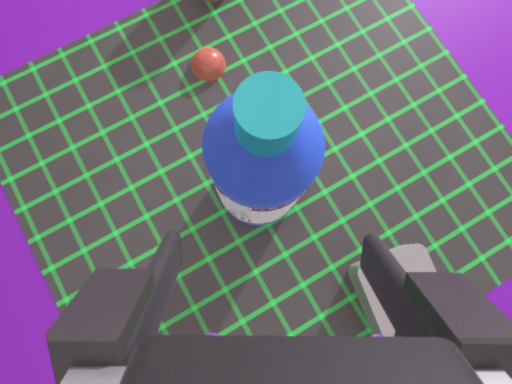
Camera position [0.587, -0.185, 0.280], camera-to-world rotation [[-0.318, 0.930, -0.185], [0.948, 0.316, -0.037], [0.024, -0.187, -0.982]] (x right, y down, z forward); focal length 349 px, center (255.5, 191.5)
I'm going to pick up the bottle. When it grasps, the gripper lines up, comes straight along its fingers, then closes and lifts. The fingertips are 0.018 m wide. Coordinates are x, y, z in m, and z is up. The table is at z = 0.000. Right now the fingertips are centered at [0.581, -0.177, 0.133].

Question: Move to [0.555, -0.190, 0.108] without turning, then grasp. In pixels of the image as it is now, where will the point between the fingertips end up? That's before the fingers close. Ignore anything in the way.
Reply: [259, 194]

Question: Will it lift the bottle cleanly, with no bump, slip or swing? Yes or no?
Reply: No

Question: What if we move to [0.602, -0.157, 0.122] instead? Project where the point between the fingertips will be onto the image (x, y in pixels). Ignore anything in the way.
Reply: [298, 313]

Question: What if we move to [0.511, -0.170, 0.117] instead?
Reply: [325, 120]

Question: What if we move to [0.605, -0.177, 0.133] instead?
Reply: [252, 308]

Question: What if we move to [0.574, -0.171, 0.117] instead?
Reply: [285, 241]
